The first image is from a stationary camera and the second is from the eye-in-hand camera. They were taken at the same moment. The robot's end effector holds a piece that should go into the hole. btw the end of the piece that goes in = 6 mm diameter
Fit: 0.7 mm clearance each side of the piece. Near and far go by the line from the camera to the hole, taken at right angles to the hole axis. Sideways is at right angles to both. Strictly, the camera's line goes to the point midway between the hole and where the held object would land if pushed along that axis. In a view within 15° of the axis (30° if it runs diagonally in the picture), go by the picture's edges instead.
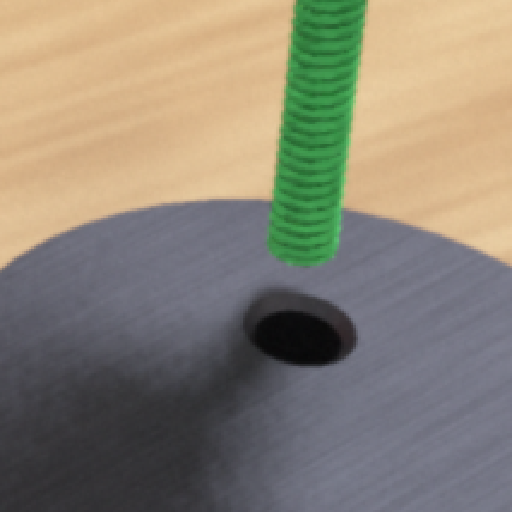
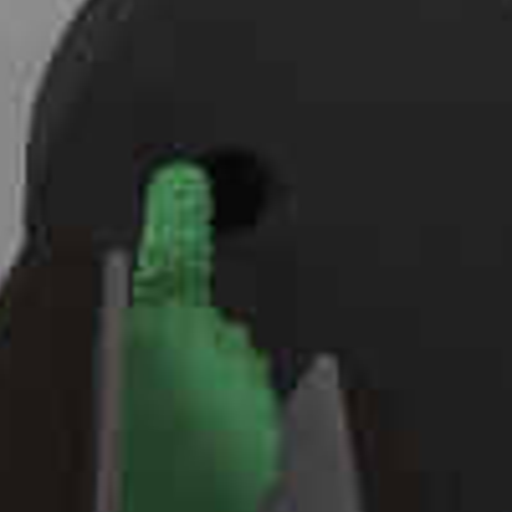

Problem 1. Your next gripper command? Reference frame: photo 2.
Tilt the piece's rear end 7 deg right, pivoting on its tip. Shift the piece 4.1 mm right and 3.5 mm to the far side. Then push it straight in.
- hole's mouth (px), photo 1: x=300, y=329
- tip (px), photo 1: x=301, y=248
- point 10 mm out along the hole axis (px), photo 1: x=321, y=241
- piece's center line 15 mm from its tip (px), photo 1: x=318, y=100
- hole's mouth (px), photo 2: x=230, y=198
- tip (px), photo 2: x=181, y=195
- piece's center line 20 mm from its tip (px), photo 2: x=174, y=288
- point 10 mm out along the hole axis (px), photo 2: x=245, y=236
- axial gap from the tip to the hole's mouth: 4.6 mm
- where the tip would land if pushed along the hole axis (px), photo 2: x=176, y=178
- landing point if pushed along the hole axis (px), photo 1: x=292, y=288
